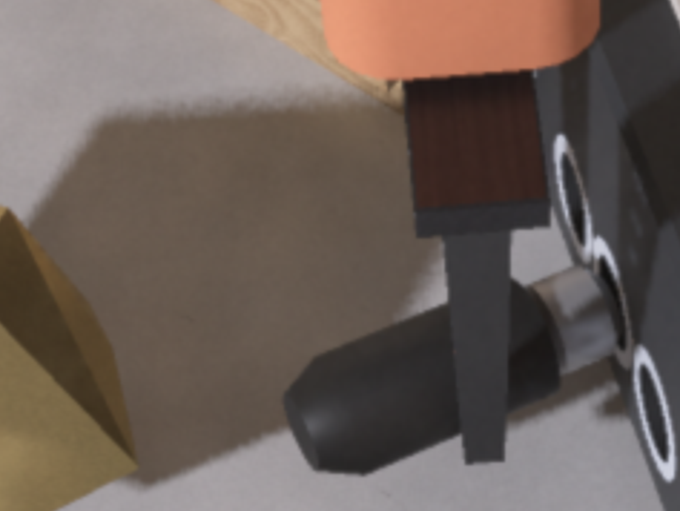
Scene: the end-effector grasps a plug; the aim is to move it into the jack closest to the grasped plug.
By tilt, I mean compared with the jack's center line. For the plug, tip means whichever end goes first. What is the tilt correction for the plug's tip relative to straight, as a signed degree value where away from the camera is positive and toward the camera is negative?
-7°
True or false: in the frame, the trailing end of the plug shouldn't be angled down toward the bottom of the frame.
True
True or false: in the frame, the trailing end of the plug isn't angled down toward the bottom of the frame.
False
